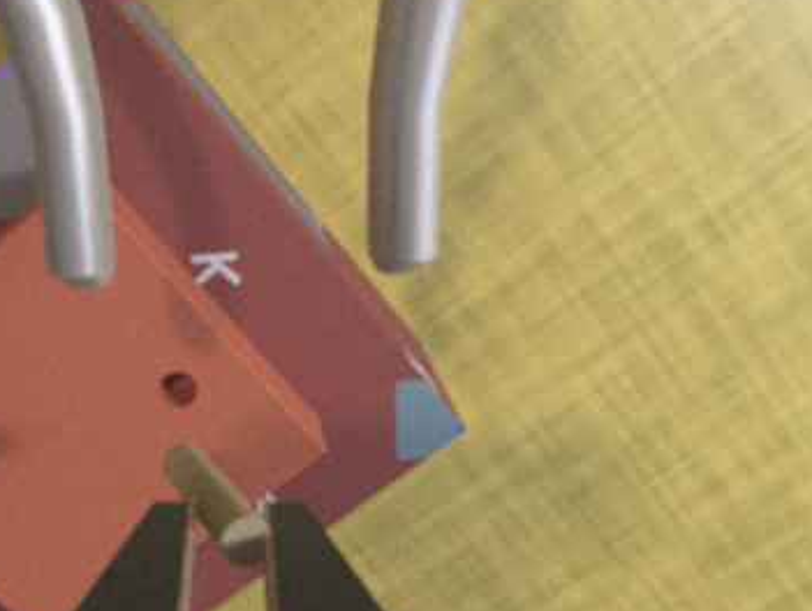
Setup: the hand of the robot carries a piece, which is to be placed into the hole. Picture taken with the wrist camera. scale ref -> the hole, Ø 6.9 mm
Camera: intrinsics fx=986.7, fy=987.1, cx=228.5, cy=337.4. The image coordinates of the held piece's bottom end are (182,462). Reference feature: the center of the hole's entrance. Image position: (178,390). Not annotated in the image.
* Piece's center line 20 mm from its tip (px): (216,504)
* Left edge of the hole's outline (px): (158,388)
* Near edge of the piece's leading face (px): (182,442)
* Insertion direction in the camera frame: [-0.02, -0.36, 0.93]
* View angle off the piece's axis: 20 deg
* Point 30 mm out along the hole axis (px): (171,475)
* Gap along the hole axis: 25 mm
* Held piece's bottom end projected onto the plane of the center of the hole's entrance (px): (186,394)
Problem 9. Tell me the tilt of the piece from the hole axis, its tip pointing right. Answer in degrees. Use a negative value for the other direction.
-13
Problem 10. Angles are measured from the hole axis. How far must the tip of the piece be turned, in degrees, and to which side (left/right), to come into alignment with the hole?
13 degrees, right
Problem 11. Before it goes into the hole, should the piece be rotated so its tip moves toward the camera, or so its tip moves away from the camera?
It should be rotated so its tip moves toward the camera.
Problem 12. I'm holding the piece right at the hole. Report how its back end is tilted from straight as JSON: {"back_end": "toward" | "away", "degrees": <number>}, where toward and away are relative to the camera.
{"back_end": "toward", "degrees": 13}
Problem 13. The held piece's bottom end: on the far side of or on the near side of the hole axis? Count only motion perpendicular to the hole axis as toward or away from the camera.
Far side
